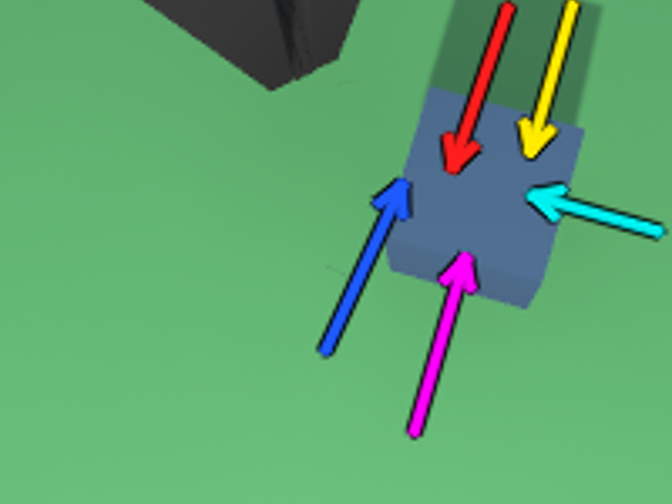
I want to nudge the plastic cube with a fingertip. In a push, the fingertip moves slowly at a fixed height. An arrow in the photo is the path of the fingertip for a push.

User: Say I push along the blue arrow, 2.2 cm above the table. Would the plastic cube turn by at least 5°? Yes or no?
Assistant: Yes

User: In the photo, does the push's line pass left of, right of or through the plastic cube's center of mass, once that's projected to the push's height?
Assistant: Left of it

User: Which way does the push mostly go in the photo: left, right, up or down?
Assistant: up

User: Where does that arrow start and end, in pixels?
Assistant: From [325, 350] to [401, 184]
